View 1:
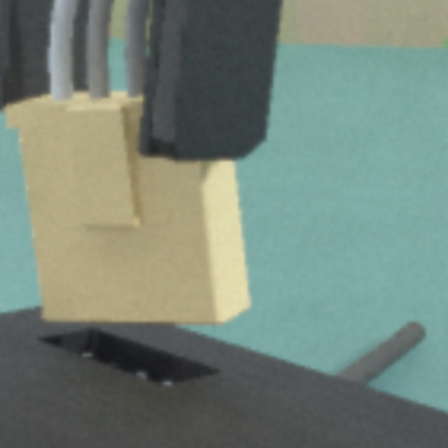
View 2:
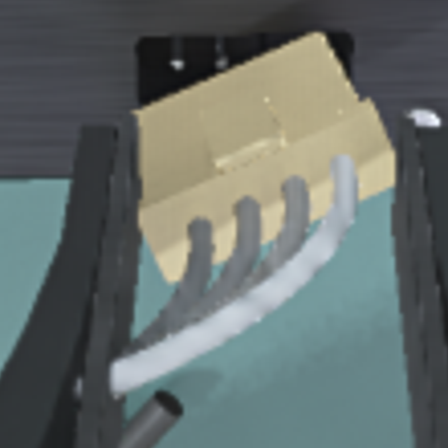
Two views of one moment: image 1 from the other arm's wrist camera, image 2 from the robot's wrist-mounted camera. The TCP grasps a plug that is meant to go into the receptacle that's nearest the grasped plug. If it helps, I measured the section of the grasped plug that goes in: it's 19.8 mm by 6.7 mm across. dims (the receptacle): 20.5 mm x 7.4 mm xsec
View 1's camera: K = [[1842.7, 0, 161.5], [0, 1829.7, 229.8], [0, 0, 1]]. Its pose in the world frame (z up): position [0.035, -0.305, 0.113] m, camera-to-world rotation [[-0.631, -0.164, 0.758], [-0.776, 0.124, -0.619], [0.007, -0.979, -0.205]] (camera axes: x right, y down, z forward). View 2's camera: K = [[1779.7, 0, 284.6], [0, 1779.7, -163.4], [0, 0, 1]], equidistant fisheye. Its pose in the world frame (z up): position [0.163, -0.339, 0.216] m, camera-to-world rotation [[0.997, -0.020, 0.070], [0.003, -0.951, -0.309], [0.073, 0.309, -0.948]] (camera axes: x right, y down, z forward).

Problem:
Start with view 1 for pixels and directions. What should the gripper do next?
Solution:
Swing the plug's back end 7° to the right, pivoting on its leading end. Roll it 22° clockwise, as seen from its back end. Shift the plug 1.8 mm to the left. Then slide it straight in.
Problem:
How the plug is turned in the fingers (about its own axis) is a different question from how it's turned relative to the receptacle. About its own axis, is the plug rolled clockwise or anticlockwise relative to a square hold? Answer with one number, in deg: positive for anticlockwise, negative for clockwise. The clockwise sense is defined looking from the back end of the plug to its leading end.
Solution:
23
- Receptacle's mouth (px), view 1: (127, 355)
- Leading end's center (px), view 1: (145, 315)
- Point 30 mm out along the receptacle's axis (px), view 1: (128, 48)
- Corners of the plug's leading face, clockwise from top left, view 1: (41, 322), (77, 304), (252, 307), (220, 326)
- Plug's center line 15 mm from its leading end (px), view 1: (127, 163)
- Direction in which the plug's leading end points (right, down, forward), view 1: [0.12, 0.97, 0.20]
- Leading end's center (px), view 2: (236, 102)
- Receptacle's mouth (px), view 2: (244, 69)
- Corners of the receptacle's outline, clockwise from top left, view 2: (134, 36), (353, 30), (352, 101), (137, 107)
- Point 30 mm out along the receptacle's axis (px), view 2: (264, 231)
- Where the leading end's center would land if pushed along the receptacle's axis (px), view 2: (234, 84)
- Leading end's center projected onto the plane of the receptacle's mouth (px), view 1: (145, 354)
